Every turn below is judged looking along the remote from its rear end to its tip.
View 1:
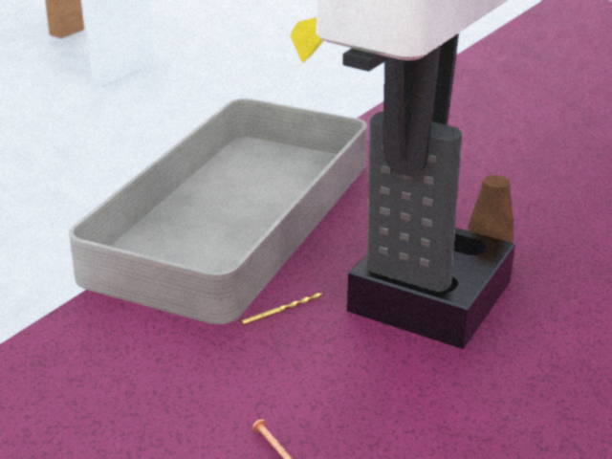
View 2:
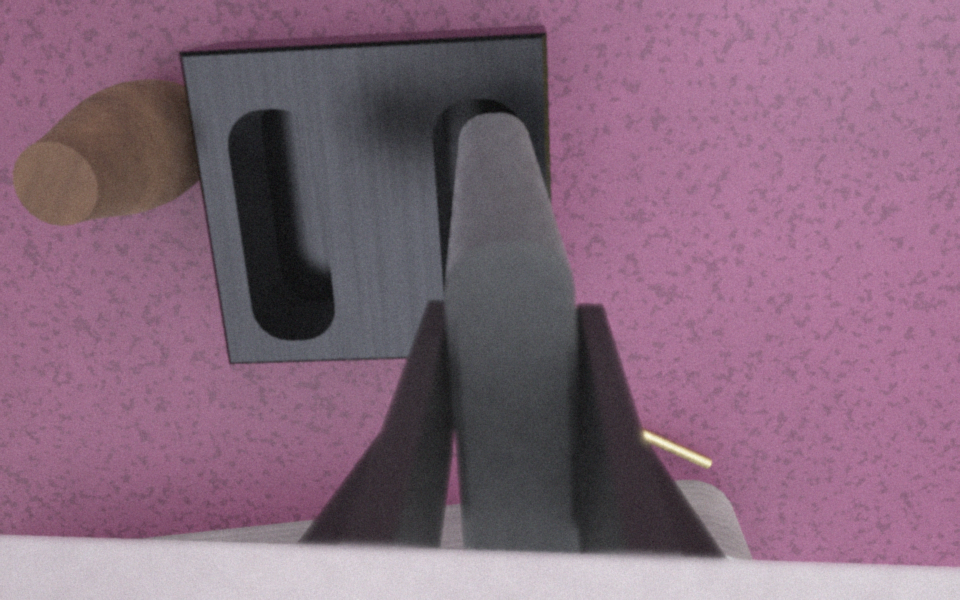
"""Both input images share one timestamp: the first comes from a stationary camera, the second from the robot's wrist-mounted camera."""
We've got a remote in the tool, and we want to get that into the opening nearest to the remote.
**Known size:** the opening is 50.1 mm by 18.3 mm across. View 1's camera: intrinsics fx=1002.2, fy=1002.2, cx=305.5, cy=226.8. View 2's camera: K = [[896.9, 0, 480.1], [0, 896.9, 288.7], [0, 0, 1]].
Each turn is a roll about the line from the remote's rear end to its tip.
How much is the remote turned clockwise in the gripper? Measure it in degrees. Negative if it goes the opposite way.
-3.8

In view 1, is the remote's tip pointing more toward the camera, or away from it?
away

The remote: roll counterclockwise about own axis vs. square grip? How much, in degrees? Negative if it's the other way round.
3.8
